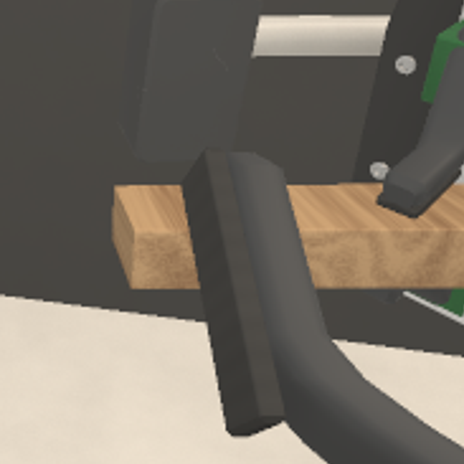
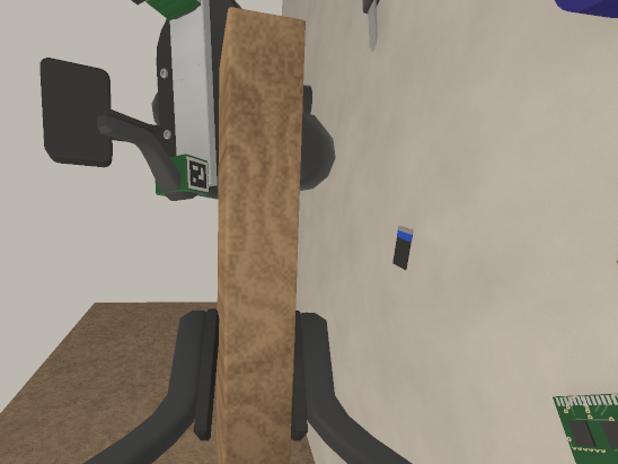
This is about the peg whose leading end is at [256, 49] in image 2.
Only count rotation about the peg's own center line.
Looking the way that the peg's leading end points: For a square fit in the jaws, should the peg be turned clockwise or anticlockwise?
Anticlockwise

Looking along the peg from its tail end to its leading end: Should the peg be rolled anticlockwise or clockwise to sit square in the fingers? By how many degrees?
10.1 deg anticlockwise
